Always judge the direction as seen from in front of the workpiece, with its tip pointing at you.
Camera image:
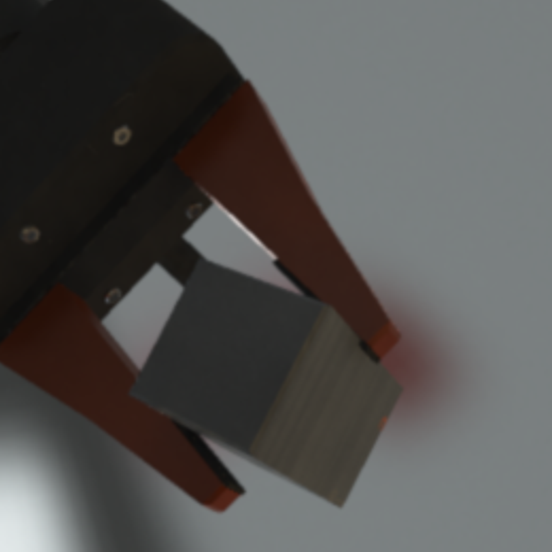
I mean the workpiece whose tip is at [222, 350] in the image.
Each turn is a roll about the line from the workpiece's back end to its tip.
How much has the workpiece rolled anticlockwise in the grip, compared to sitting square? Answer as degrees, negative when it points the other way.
20

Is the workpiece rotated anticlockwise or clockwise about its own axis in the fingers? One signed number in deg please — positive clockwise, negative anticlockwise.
-20

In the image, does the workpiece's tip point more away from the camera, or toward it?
Toward
